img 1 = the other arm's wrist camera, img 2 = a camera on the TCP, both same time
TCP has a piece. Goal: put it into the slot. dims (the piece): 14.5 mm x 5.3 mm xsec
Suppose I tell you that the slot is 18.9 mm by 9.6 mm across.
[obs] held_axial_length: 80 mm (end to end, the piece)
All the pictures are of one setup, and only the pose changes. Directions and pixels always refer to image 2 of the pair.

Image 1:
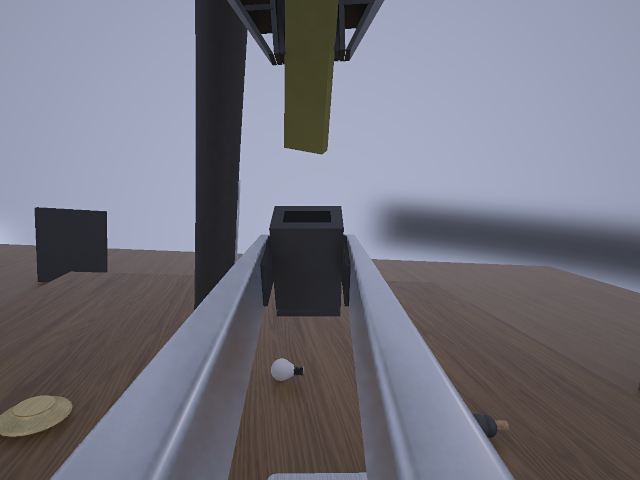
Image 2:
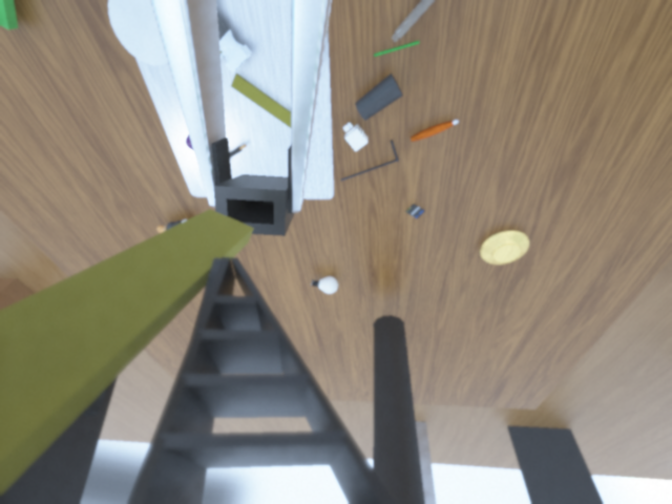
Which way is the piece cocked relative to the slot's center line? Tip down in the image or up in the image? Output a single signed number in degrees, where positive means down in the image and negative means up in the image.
1

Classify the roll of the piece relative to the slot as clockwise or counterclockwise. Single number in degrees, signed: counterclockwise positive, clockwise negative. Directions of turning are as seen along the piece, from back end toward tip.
-21

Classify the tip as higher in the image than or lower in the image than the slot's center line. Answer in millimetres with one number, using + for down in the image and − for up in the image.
-1.7
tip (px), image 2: (229, 225)
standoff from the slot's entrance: 27.9 mm

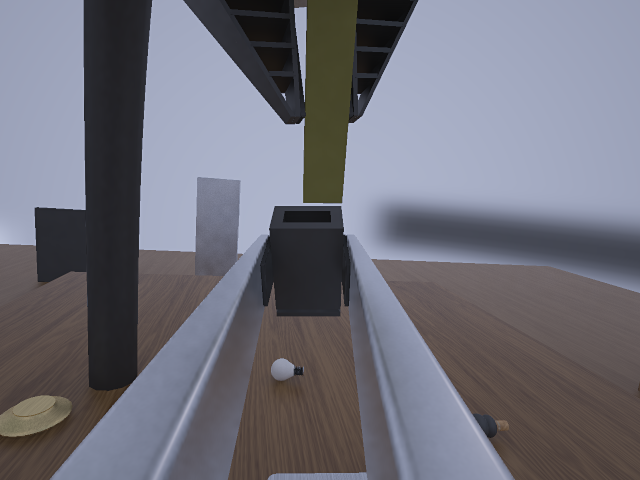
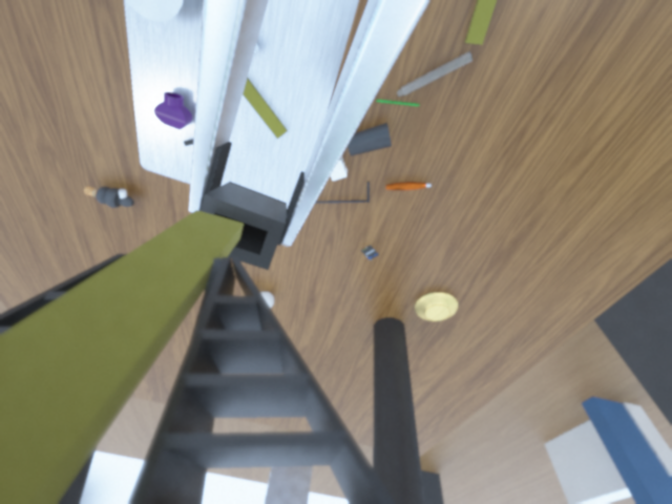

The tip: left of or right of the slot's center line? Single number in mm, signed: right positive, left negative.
-4.0

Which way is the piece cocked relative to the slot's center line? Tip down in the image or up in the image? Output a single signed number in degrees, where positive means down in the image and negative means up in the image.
-2

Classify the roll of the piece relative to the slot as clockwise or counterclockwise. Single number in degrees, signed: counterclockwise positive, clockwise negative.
4

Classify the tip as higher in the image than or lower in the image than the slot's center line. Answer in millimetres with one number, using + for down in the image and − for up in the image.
-5.9
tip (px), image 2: (218, 224)
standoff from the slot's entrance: 8.9 mm

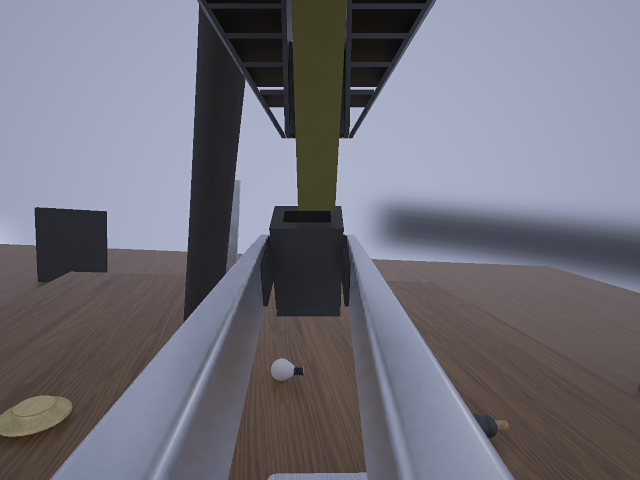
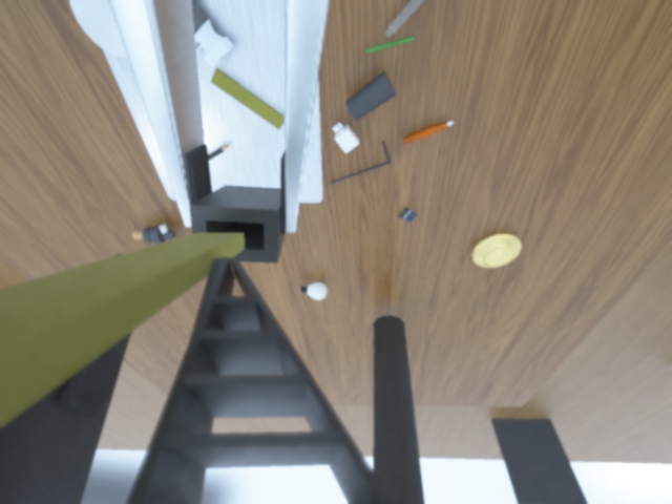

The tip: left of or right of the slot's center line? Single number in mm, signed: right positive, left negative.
-3.7

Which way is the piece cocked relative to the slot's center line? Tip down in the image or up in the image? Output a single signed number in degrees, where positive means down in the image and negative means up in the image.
11

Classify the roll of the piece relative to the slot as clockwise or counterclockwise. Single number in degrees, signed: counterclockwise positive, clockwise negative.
2

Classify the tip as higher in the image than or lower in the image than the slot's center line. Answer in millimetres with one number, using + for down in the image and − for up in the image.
0.5
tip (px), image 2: (221, 241)
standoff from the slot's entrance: 4.1 mm

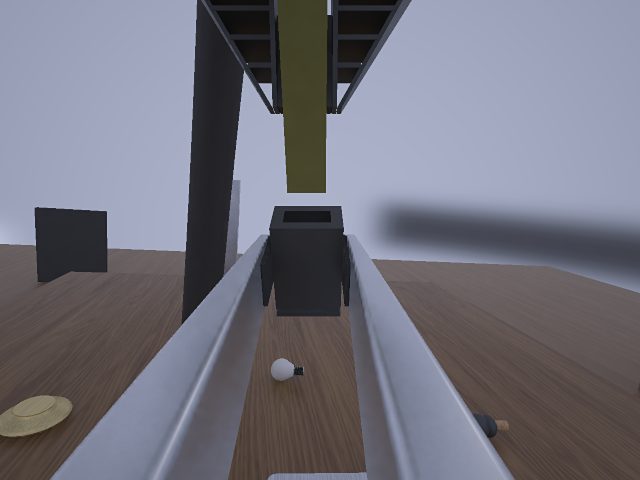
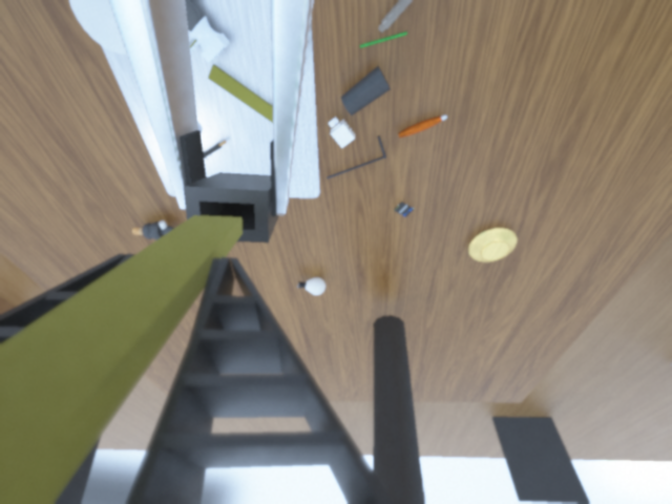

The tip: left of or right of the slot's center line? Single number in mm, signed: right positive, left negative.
0.0

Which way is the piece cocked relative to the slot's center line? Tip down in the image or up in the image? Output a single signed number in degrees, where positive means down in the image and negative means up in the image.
0

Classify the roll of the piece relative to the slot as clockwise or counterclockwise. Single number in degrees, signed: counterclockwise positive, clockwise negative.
0

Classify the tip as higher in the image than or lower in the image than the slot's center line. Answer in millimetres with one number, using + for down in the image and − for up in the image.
0.0
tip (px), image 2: (218, 224)
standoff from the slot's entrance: 11.4 mm

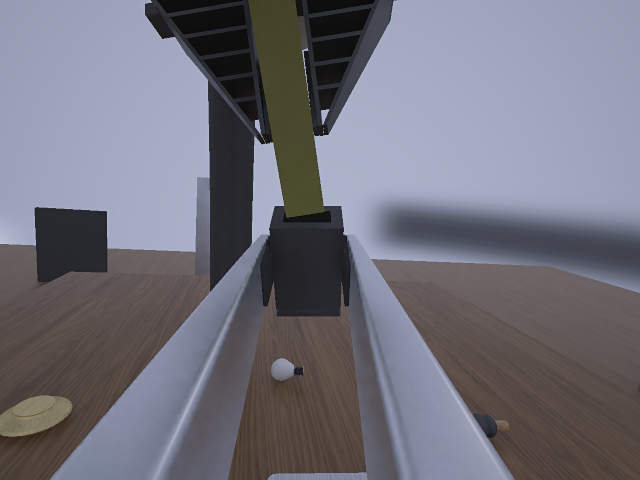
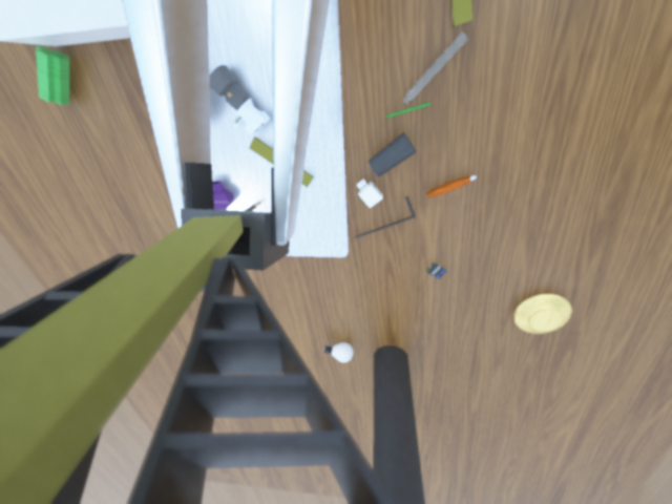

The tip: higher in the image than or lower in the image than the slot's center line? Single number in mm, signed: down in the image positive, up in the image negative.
-5.0

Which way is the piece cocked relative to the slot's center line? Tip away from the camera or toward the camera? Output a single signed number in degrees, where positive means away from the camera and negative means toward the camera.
5

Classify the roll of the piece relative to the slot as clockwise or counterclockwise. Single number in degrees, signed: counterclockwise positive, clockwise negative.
6

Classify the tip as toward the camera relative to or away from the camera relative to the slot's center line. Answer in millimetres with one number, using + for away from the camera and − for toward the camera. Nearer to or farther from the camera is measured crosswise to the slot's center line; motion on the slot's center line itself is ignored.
-1.6
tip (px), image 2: (218, 224)
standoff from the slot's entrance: 4.2 mm

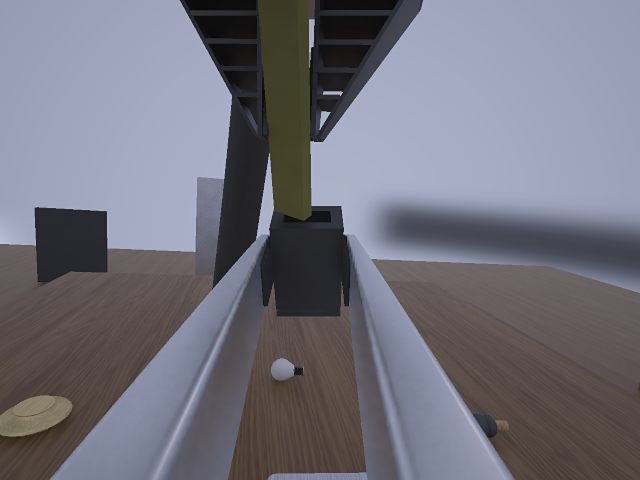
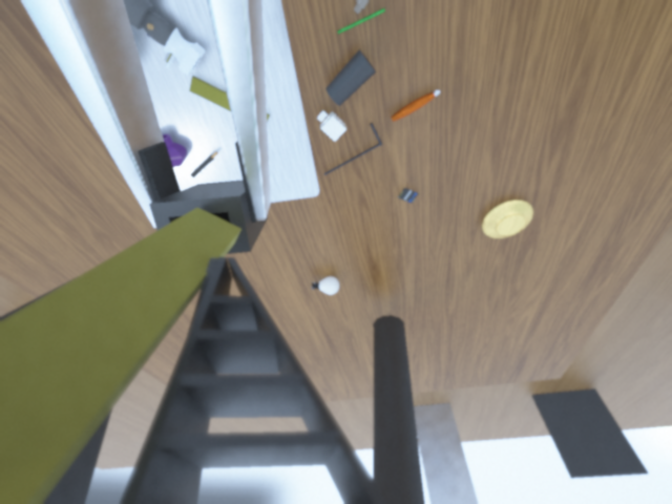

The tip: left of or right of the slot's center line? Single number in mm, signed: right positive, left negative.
5.5

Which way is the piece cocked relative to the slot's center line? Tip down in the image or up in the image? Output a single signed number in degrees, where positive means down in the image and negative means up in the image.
1

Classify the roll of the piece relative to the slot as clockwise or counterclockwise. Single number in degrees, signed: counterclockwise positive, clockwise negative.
-34

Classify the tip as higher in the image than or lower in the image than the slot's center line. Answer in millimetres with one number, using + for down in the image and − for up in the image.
-1.7
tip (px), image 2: (216, 225)
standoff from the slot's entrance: 2.2 mm
